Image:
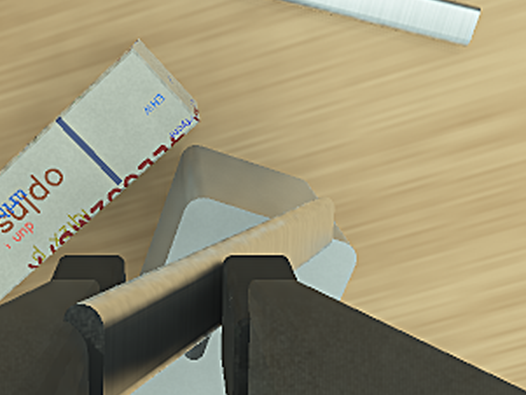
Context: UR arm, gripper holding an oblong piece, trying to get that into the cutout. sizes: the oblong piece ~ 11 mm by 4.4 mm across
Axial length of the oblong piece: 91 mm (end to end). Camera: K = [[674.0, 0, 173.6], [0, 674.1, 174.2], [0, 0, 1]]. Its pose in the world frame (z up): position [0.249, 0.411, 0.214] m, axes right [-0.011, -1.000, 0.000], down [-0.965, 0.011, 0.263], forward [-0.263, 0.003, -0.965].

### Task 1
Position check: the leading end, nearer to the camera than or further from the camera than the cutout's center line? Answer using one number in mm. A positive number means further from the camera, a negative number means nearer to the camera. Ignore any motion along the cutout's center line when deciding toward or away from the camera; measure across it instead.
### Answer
-19
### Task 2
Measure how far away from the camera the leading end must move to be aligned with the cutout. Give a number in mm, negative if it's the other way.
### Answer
19
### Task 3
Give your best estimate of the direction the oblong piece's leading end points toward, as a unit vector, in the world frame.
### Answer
[-0.17, -0.43, -0.89]
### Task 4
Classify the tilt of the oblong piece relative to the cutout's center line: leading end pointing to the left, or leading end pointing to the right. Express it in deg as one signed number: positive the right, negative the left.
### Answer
22
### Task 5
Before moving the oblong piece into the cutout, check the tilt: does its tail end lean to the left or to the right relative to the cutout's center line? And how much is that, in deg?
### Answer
Left, 22°
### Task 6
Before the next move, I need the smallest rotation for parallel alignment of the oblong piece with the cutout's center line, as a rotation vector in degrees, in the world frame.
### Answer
[26, -10, 0]
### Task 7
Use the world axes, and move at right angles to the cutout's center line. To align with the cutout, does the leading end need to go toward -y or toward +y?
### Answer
+y
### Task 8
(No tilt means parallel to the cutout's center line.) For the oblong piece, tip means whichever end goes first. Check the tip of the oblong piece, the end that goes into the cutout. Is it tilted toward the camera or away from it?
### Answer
Away from it
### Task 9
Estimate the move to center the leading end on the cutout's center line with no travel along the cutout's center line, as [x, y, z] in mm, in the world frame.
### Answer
[-27.6, 26.0, 0.0]
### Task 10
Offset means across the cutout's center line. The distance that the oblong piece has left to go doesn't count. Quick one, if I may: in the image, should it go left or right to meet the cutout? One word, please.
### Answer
left
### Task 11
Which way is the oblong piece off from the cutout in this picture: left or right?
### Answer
right
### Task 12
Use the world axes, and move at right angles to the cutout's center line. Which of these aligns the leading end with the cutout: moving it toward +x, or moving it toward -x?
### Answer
-x
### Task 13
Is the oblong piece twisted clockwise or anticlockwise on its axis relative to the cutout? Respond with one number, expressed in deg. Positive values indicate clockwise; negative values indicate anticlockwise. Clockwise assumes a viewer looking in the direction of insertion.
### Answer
-19
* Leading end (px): (322, 222)
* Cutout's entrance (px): (198, 338)
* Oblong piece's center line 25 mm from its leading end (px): (289, 242)
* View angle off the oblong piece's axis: 16°
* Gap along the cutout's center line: 2 mm
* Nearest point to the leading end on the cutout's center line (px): (198, 342)
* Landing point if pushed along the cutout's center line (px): (321, 219)
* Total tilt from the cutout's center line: 28°
